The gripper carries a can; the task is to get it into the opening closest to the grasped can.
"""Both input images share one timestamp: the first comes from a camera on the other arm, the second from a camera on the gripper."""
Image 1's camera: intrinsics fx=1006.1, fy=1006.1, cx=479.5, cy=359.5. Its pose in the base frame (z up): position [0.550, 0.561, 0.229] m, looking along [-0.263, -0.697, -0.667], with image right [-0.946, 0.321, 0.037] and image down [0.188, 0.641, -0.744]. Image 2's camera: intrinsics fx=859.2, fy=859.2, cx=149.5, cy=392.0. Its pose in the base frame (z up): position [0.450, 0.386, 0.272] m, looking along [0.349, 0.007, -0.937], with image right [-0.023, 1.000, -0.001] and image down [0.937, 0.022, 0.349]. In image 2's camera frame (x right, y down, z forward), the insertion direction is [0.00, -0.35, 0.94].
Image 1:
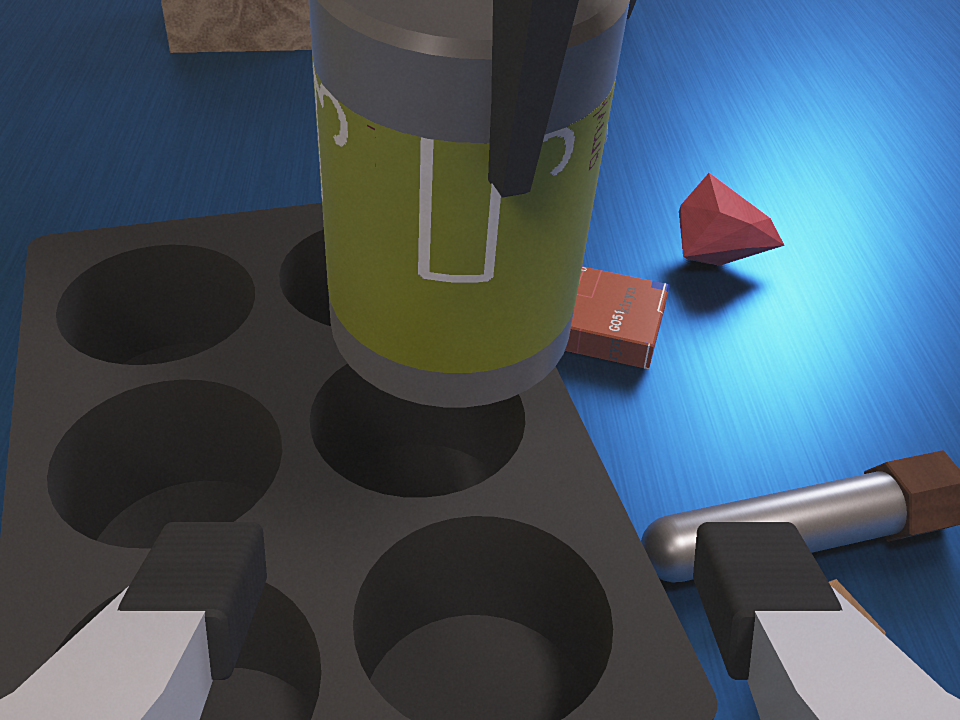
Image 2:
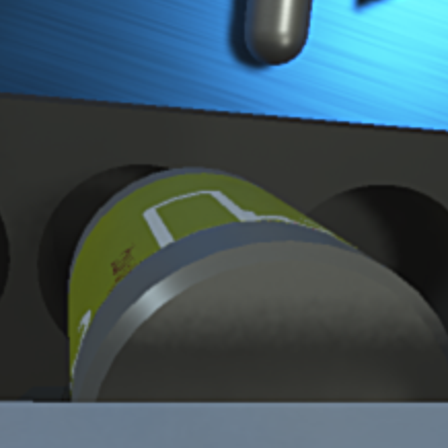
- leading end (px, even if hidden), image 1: (450, 322)
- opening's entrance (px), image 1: (418, 415)
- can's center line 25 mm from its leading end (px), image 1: (455, 237)
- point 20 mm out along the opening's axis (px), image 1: (417, 357)
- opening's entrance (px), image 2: (140, 270)
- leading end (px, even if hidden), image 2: (188, 289)
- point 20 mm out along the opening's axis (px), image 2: (139, 288)
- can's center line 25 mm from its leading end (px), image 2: (206, 320)
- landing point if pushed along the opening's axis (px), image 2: (182, 254)
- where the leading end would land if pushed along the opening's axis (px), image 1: (447, 441)
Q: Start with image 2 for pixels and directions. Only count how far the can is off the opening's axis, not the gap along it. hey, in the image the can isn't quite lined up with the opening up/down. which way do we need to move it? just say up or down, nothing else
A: down
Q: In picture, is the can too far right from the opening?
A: Yes
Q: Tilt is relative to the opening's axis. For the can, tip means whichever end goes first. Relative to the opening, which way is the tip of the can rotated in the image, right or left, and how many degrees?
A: Left, 5.5 degrees
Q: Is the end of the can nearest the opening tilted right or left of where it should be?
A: left
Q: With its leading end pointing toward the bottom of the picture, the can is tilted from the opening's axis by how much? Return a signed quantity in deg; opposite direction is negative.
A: -0.6
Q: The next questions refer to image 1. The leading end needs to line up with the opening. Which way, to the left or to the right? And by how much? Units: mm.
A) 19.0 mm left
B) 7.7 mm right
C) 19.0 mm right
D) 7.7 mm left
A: D
